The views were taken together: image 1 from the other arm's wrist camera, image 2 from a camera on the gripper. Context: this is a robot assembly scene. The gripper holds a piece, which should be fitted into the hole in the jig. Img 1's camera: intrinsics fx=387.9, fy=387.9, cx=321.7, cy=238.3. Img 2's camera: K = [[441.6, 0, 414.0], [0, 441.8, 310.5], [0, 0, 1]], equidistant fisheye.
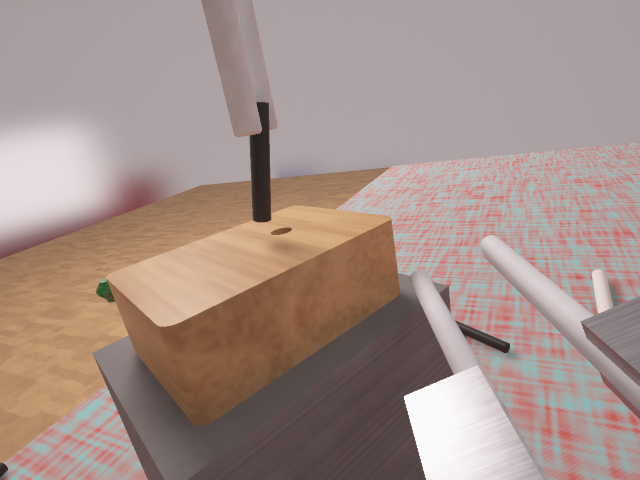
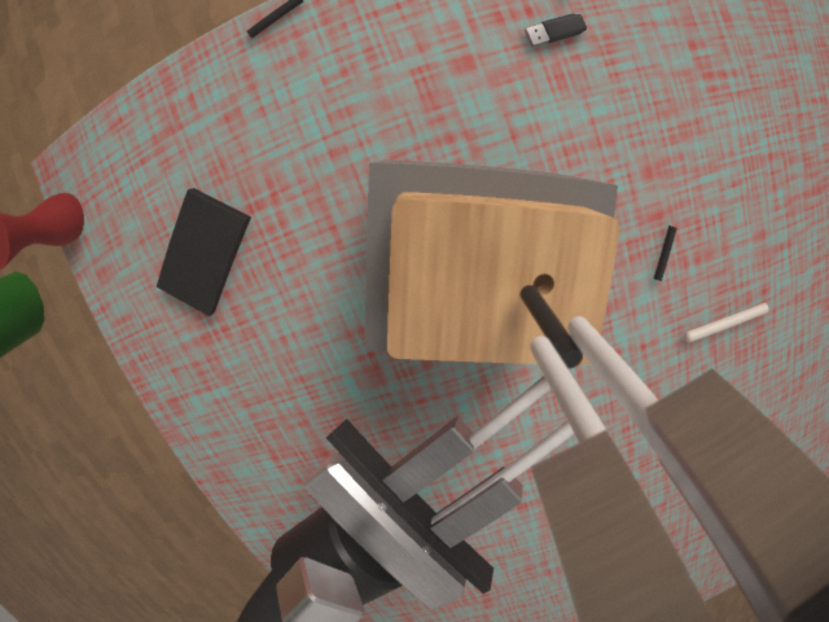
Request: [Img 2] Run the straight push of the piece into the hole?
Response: No. Swing the piece's rear end 6 degrees left and 10 degrees up in the image, pivoting on its tip. Shift the piece 8.0 mm right and 1.1 mm up in the image. Then push it straight in.
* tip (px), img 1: (262, 219)
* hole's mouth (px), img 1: (281, 231)
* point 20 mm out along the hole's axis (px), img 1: (270, 180)
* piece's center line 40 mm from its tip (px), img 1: (258, 104)
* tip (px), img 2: (528, 293)
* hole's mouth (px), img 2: (543, 284)
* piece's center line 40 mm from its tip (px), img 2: (571, 358)
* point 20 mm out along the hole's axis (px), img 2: (559, 301)
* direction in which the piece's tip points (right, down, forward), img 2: [-0.11, -0.51, 0.86]
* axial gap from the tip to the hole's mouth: 7.6 mm
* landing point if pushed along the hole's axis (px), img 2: (523, 286)
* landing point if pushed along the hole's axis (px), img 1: (266, 238)

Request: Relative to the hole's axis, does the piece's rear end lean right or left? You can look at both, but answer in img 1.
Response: right

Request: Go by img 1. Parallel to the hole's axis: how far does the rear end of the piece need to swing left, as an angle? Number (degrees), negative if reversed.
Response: 11
